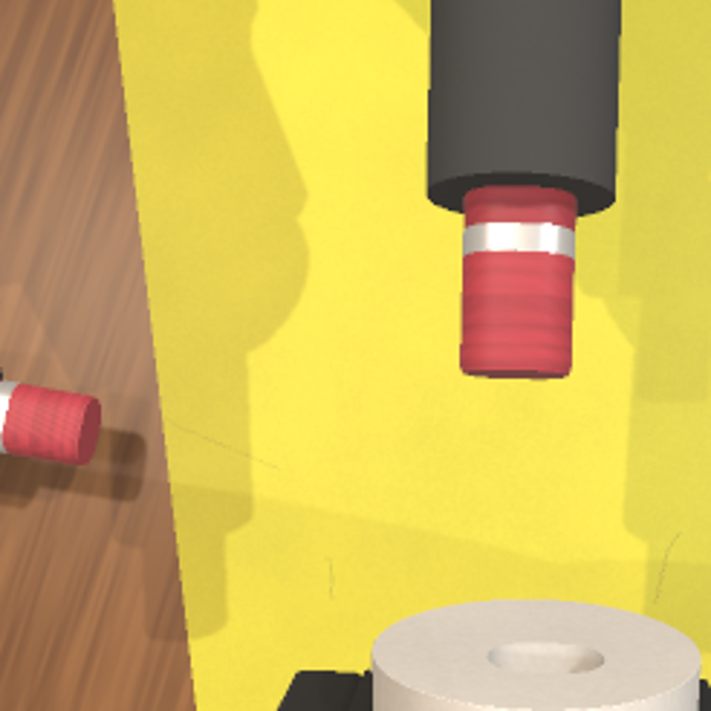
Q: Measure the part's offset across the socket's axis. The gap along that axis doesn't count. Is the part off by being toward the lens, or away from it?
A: Away from the lens, 2.4 mm.
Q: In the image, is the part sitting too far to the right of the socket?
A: No
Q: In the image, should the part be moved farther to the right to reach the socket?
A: Yes
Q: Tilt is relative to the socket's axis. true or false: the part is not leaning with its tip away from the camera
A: true
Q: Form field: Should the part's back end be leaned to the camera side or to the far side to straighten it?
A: The back end should be leaned 11° to the camera side.
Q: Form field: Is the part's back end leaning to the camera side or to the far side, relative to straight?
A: The back end leans 11° to the far side.
